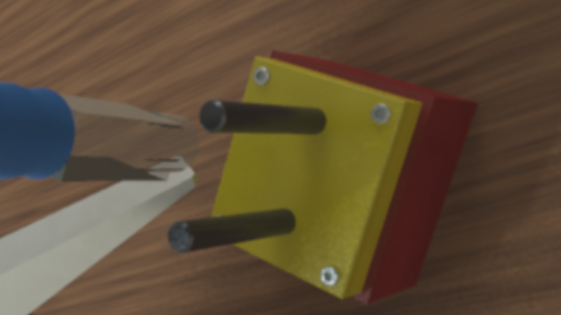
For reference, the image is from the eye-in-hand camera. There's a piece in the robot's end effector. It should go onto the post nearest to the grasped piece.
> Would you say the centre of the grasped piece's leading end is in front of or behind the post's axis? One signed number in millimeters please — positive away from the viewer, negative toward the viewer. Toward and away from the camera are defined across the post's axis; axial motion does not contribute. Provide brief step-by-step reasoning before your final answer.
Leading end at (174, 143), post at (210, 116)
Gap along the axis ≈ 9.0 mm
Pushed straight on, it lands at (195, 143)
Its miss has a component of 14.5 px away from the viewer
Scale that way ≈ 3.08 px/mm
Offset = 14.5 / 3.08 = 4.7 mm
Answer: 4.7

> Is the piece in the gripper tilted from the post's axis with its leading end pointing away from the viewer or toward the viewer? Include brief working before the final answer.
Leading end at (174, 143)
50 mm back along its center line: (50, 134)
If it were straight, that would be at (24, 143)
The difference has a component of 23.9 px toward the viewer
At about 3.29 px/mm, that's 23.9 / 3.29 = 7.3 mm
Its back end leans asin(7.3 / 50) = 8° that way, so its leading end points away from the viewer
Answer: Away

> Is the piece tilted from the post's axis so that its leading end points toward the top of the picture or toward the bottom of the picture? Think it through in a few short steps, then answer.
Leading end at (174, 143)
50 mm back along its center line: (50, 134)
If it were straight, that would be at (24, 143)
The difference has a component of 10.5 px toward the top of the picture
At about 4.9 px/mm, that's 10.5 / 4.9 = 2.1 mm
Its back end leans asin(2.1 / 50) = 2° that way, so its leading end points toward the bottom of the picture
Answer: Down
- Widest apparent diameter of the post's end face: 26 px
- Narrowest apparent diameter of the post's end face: 21 px
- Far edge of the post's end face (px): (199, 116)
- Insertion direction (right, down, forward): [0.65, 0.00, 0.76]
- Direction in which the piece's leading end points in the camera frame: [0.53, 0.04, 0.85]
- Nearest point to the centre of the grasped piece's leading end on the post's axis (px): (189, 115)
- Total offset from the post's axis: 8.7 mm
